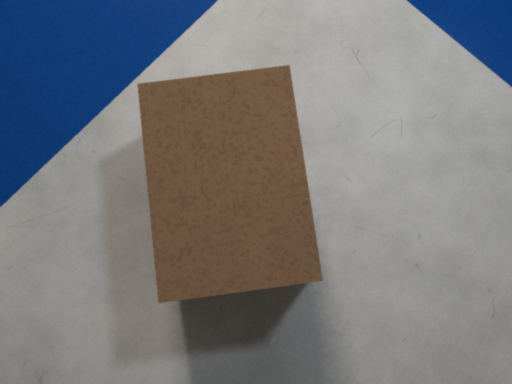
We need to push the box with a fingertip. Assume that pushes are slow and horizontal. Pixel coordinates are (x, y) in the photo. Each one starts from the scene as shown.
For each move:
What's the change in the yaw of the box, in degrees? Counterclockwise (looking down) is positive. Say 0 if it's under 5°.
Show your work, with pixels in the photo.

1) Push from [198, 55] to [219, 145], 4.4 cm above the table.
Center of mass: [230, 191]
The line of the push goes through the center of mass.
That leaves almost no lever to turn it.
Answer: 0

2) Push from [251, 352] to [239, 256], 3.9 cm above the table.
Center of mass: [230, 191]
Looking along the push, its line passes 0.1 cm right of the center of mass.
That leaves almost no lever to turn it.
Answer: 0
